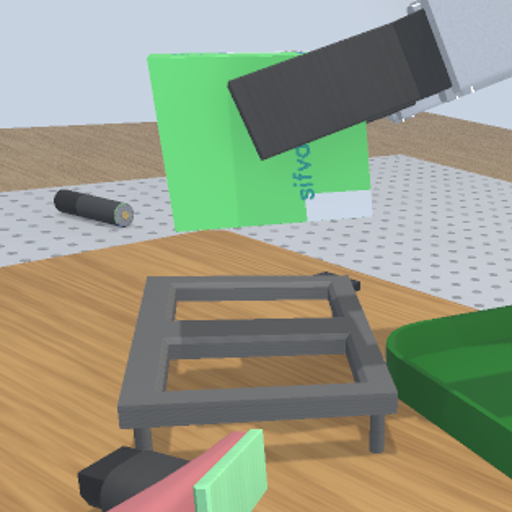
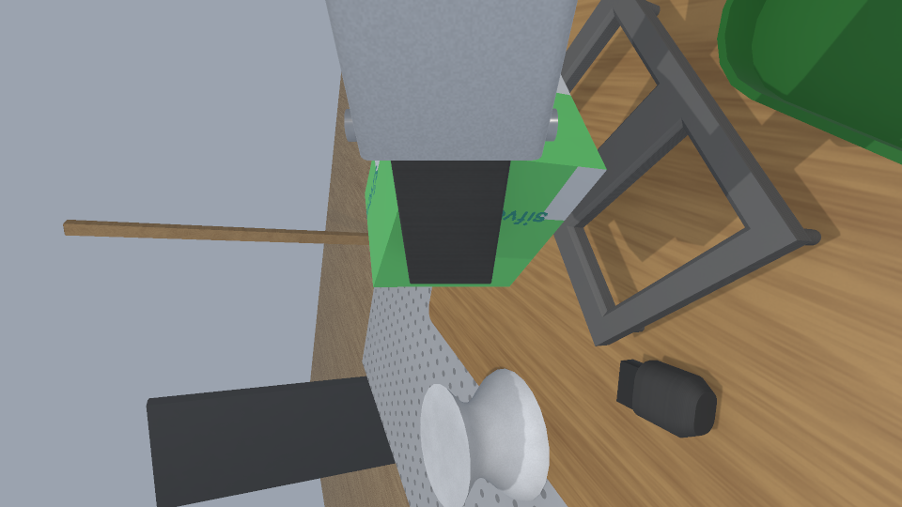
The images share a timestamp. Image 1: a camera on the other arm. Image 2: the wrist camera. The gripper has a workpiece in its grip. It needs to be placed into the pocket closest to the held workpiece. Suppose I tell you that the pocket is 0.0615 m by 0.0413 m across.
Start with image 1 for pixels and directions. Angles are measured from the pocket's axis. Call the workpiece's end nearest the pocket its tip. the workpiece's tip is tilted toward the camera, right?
yes
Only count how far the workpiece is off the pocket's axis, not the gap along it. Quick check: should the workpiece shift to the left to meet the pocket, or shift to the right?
It should shift to the left.
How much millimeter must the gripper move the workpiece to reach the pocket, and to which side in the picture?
4.6 mm to the left
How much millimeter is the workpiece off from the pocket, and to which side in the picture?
4.6 mm to the right
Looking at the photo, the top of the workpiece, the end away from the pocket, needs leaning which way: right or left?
right
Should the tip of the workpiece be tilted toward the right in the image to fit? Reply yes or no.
no
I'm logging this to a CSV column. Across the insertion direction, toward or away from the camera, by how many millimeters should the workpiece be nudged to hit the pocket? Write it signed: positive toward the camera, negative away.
8.4
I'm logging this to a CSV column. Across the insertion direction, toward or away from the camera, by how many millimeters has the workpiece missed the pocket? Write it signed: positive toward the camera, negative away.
-8.4
